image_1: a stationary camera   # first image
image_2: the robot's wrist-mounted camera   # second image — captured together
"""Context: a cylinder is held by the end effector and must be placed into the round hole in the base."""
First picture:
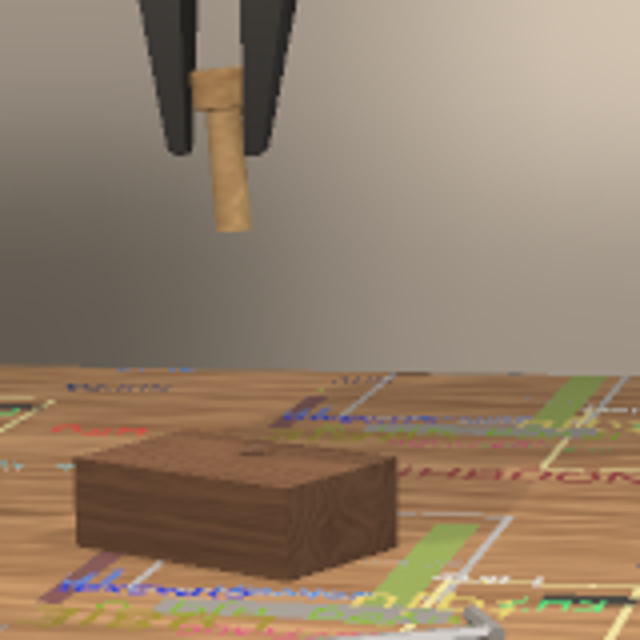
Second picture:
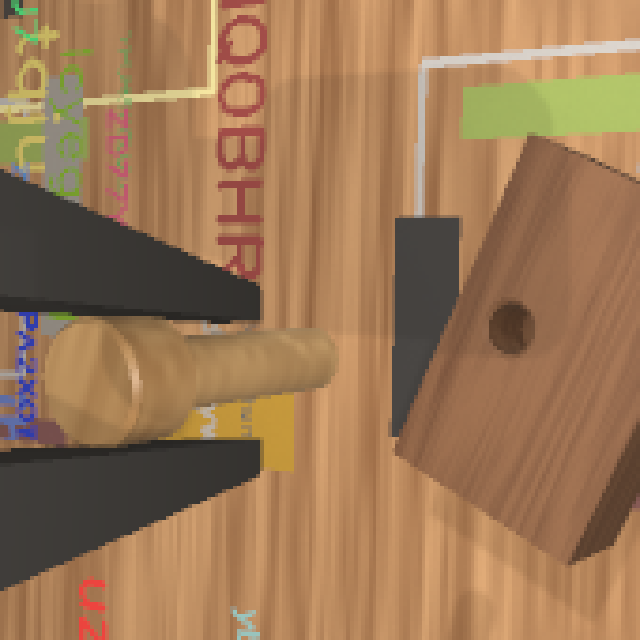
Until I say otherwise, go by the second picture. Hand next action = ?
Tilt the cylinder's tail end 3.7 degrees up in the image, pivoting on its tip. Shift the cylinder 0.004 m up in the image and 0.002 m towards the camera. Then slide it straight in.
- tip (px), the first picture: (234, 229)
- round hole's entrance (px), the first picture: (255, 451)
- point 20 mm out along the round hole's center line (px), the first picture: (253, 348)
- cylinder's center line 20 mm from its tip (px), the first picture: (224, 124)
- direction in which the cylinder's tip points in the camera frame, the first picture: [0.10, 0.96, 0.26]
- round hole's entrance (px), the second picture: (508, 329)
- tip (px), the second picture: (312, 357)
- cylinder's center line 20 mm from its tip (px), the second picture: (177, 373)
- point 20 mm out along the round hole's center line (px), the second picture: (436, 326)
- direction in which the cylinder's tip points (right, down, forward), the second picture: [0.43, -0.09, 0.90]
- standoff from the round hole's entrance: 0.043 m
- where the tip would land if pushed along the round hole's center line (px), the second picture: (495, 354)
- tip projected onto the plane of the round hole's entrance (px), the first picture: (239, 448)
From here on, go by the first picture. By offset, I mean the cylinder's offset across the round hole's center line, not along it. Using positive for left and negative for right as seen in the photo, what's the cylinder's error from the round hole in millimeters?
+3 mm
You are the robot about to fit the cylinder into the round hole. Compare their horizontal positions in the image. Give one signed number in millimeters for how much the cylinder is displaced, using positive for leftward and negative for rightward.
+3 mm
